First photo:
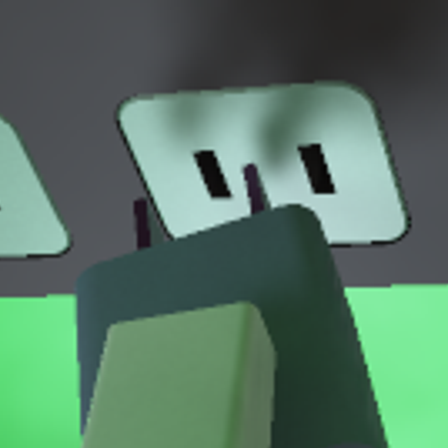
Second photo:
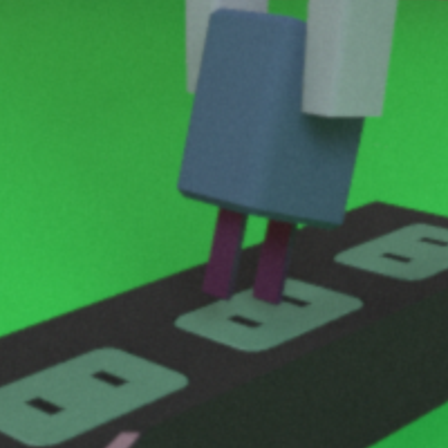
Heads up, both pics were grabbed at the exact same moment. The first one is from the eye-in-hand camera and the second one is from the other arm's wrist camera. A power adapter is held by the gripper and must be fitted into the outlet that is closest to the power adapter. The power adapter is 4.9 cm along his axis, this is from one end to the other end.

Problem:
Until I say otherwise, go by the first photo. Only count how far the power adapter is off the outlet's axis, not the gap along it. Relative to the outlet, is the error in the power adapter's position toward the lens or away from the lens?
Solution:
Away from the lens

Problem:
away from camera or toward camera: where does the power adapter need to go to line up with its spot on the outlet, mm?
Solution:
toward camera, 3 mm

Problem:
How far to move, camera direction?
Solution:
3 mm toward the camera.

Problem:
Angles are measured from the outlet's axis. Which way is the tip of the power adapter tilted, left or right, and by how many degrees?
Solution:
Left, 19 degrees

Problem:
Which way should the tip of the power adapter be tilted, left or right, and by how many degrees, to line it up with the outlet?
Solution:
Right, 19 degrees

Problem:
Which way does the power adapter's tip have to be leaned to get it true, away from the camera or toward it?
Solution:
Toward

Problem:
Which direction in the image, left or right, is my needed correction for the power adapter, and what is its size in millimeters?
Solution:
Right, 6 mm

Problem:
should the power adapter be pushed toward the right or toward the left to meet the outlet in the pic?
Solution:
toward the right
